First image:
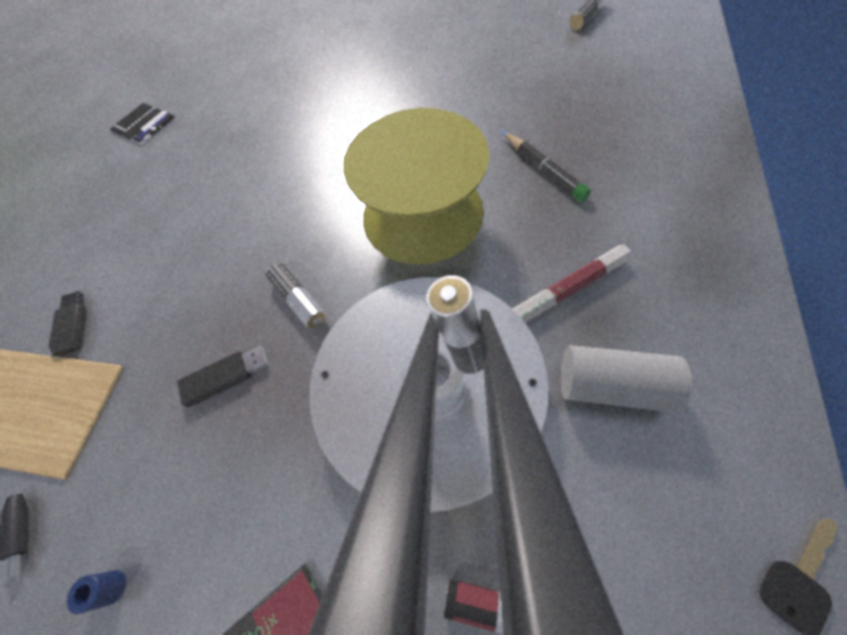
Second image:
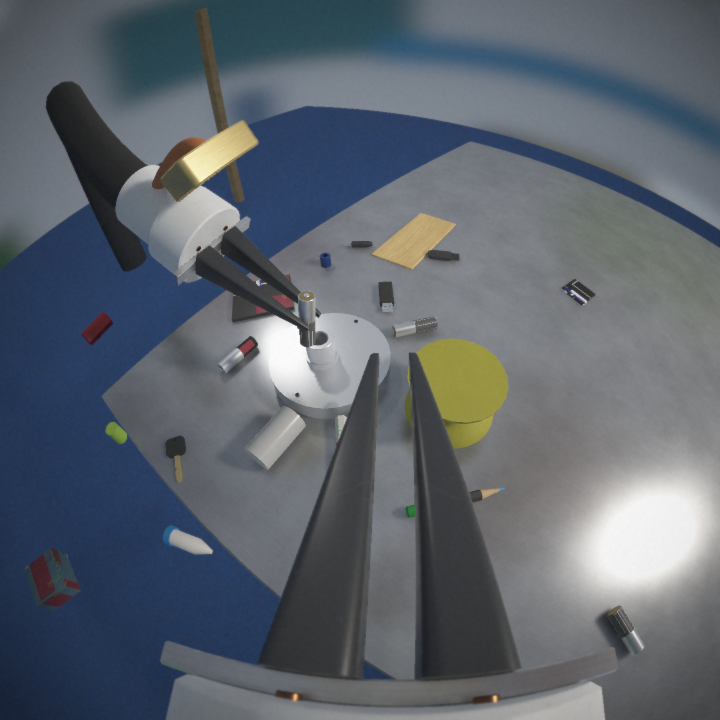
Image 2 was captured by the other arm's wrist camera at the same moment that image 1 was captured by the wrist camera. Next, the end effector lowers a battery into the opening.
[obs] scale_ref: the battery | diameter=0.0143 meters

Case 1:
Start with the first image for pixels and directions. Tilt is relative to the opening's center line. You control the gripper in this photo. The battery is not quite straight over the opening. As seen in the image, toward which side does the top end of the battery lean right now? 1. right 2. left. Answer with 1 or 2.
2

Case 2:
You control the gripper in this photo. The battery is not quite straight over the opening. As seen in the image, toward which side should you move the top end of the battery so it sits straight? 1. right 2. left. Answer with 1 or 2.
1

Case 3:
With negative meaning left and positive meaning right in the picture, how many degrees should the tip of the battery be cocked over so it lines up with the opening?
-8°

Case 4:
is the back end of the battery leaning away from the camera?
yes

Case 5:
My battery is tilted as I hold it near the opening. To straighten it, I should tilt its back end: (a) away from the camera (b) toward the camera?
b

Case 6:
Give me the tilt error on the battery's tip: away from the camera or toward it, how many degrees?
Toward the camera, 4°

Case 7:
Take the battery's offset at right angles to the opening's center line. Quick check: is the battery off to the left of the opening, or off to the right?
It's off to the right.

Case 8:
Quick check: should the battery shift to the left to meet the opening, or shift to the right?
It should shift to the left.
